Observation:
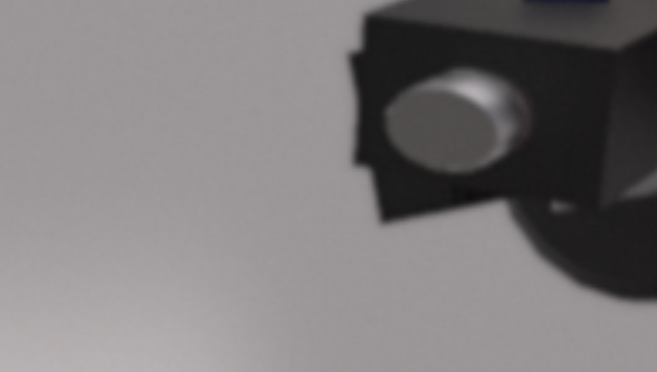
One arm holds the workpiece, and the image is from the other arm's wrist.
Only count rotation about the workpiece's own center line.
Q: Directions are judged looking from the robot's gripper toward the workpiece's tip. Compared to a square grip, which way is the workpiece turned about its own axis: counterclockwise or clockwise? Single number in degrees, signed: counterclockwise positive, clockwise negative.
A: 21

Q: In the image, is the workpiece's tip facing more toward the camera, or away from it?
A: toward

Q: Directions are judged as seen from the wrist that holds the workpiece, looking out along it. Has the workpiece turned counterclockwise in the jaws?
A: yes

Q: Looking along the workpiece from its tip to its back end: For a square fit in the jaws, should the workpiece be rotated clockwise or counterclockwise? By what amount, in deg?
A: counterclockwise, 21 degrees
